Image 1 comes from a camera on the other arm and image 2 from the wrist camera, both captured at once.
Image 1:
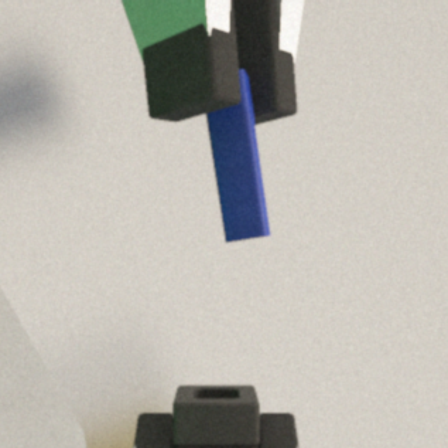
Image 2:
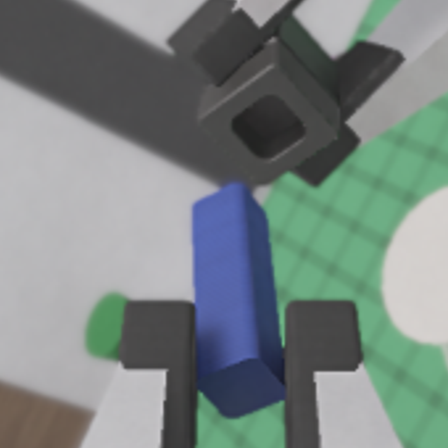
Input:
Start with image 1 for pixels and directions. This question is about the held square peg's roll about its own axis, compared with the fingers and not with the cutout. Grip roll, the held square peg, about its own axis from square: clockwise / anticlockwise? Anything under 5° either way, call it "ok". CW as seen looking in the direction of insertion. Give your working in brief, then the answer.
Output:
Across its leading end, its midline runs from x=227, y=242 to x=269, y=236
Square in the fingers, that would run from x=232, y=242 to x=265, y=236
So it's rolled about 29° anticlockwise
Final answer: Anticlockwise

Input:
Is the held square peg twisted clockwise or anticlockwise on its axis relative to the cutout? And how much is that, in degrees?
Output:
Clockwise, 11°

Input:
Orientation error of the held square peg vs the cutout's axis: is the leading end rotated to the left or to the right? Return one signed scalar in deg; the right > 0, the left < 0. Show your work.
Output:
Leading end at x=248, y=239
20 mm back along its center line: x=231, y=126
If it were straight, that would be at x=249, y=125
The difference has a component of 17.8 px to the left
At about 5.63 px/mm, that's 17.8 / 5.63 = 3.2 mm
Its rear end leans asin(3.2 / 20) = 9° that way, so its leading end points to the right
Final answer: 9

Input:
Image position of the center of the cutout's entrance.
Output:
x=216, y=393

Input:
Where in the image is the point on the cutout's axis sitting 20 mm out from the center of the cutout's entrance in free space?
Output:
x=216, y=286

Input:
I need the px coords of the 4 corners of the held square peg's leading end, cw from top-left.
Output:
x=224, y=243, x=231, y=242, x=271, y=235, x=267, y=236

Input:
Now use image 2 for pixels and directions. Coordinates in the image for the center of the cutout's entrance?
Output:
x=268, y=129

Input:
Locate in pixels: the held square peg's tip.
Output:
x=229, y=212

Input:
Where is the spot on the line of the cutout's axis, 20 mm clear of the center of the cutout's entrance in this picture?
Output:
x=262, y=205

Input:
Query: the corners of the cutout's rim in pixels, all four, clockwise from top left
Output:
x=226, y=124, x=272, y=91, x=311, y=133, x=264, y=165

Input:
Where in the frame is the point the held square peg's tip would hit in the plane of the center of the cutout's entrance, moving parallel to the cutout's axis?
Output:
x=242, y=101

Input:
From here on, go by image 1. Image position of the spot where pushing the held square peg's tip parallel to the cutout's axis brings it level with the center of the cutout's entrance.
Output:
x=247, y=393

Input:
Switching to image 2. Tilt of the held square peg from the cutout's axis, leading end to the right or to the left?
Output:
Left

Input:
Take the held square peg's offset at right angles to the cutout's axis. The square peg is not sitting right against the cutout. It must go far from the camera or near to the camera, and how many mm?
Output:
Far from the camera, by 4.2 mm.
